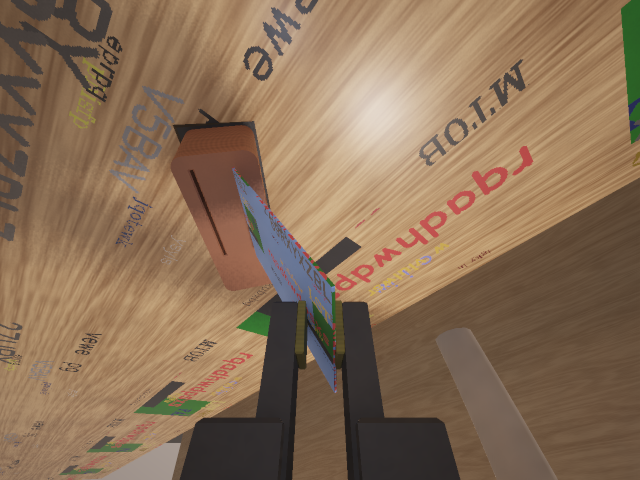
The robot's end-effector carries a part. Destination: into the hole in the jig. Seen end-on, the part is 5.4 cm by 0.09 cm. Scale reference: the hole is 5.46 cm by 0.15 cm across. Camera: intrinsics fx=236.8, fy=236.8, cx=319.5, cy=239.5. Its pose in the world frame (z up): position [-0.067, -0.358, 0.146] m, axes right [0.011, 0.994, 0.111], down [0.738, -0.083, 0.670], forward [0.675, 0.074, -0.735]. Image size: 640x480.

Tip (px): (246, 217)
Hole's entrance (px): (210, 219)
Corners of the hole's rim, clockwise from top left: (189, 172), (193, 172), (226, 254), (223, 254)
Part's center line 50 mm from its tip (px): (283, 274)
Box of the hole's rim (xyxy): [189, 172, 226, 254]
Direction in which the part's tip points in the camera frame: [-0.50, -0.50, 0.70]
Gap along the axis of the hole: 2.8 mm
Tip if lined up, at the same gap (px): (210, 222)
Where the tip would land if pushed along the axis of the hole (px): (246, 214)
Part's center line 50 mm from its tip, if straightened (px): (249, 293)
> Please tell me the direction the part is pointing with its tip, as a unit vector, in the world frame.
[0.10, -0.41, -0.91]
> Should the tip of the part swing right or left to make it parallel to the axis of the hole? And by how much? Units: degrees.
Right, 13.6 degrees
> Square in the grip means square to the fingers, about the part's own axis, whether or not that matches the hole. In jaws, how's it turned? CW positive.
-3.2°
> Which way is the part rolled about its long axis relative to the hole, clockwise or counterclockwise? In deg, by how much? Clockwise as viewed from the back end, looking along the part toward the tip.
0.0 degrees
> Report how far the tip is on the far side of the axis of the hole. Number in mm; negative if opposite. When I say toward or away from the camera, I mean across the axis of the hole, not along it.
-5.2
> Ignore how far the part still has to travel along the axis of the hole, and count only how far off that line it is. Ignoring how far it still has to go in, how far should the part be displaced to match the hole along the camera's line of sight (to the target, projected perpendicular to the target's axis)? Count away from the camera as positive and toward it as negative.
+5.2 mm
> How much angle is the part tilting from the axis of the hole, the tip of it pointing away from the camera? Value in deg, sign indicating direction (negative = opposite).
10.2
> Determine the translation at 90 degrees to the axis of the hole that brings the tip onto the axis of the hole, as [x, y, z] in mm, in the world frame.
[-0.1, -18.1, 2.5]
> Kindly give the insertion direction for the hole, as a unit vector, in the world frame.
[0.00, -0.14, -0.99]
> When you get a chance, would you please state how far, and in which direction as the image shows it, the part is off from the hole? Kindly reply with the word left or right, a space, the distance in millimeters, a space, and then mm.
right 17.5 mm
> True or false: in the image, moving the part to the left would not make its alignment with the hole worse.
True
